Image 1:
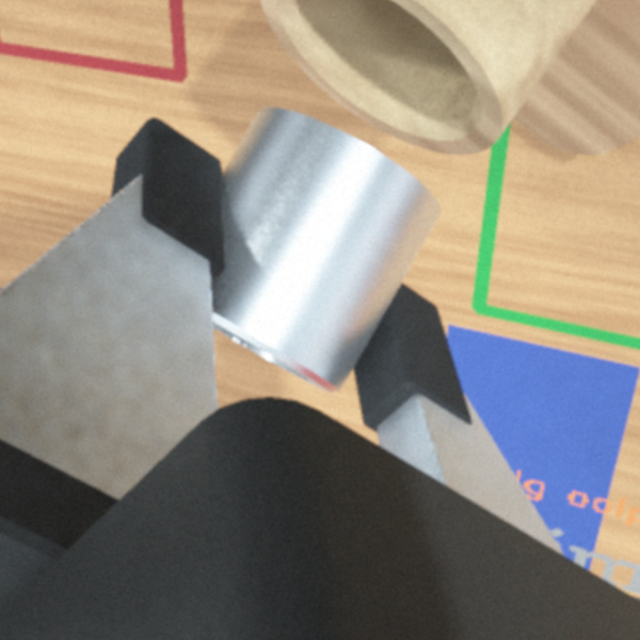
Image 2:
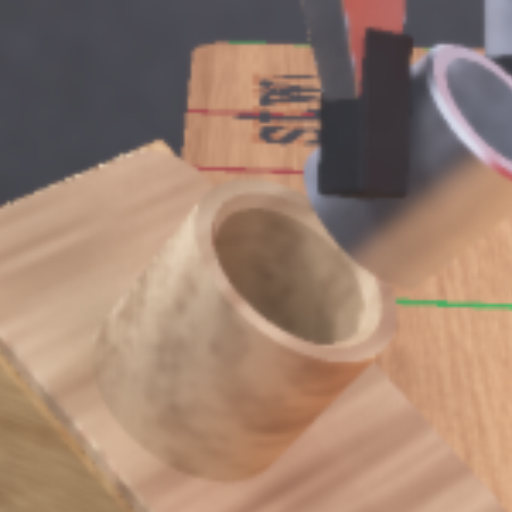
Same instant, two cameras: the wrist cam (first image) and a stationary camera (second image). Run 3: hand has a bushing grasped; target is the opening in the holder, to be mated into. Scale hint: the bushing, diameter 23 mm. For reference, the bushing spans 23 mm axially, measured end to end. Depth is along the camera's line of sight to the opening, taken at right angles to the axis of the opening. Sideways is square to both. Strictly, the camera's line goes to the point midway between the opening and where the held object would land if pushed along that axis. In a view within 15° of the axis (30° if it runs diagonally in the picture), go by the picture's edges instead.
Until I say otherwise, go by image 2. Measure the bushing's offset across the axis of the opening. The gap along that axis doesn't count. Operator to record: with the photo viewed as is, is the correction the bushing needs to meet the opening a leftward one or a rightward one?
Leftward
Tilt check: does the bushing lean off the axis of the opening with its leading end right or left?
Left
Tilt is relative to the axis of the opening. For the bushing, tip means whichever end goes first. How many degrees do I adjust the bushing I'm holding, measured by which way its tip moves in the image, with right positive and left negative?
8°
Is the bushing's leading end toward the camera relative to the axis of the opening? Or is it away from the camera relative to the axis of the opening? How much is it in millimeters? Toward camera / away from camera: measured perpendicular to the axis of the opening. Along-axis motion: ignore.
4.1 mm away
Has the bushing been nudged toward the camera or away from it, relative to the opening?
Away from it
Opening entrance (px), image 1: [375, 60]
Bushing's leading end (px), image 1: [347, 163]
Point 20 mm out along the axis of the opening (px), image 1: [270, 198]
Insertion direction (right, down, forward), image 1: [0.59, -0.78, 0.21]
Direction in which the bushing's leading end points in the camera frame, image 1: [0.50, -0.86, 0.10]
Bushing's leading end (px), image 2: [369, 216]
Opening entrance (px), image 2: [296, 268]
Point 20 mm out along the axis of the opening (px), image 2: [382, 172]
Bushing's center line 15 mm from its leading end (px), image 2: [451, 149]
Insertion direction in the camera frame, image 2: [-0.38, 0.58, 0.72]
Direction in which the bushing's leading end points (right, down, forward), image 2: [-0.53, 0.53, 0.66]
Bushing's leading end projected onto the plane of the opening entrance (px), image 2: [323, 267]
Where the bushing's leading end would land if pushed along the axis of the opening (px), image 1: [402, 90]
